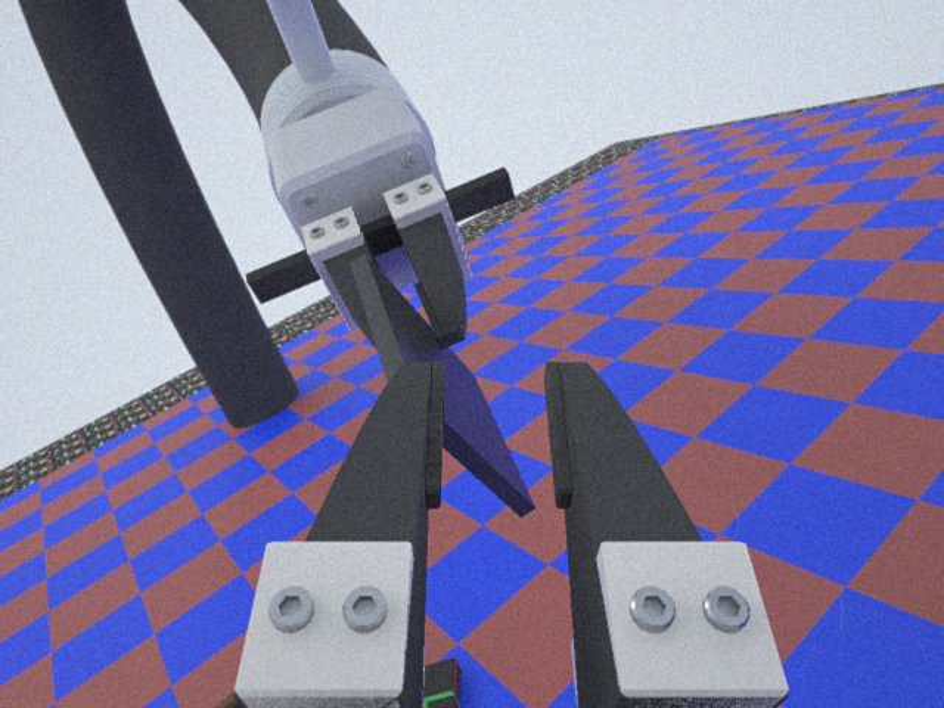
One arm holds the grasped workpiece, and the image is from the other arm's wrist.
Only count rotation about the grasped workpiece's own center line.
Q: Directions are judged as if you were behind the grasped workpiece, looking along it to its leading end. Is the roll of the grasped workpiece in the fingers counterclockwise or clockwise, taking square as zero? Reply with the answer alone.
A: Clockwise

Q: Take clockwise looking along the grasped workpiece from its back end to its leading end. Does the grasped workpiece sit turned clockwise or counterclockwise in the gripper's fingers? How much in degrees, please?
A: 14.4° clockwise

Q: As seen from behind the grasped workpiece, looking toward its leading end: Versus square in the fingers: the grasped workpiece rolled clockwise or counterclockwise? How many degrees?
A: 14.4° clockwise
